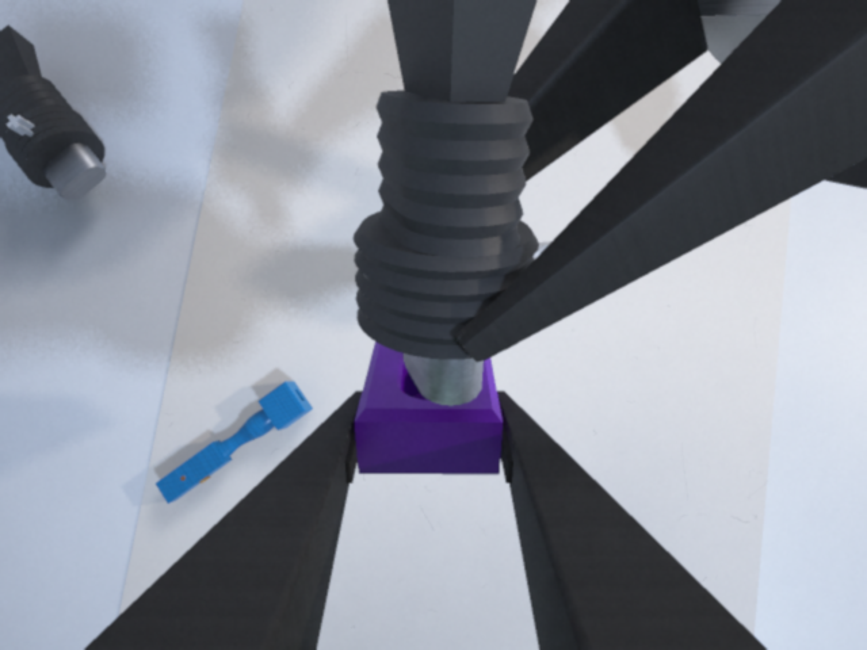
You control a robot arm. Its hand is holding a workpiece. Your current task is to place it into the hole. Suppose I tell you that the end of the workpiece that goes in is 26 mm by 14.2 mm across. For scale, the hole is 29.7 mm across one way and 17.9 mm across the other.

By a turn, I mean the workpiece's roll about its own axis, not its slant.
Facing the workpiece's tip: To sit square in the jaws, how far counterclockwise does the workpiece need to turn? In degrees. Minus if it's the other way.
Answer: -5
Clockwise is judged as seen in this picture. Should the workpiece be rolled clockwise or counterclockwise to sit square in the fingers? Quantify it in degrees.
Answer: counterclockwise, 5°
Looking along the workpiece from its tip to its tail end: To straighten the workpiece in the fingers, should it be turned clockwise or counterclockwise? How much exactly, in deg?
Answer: clockwise, 5°
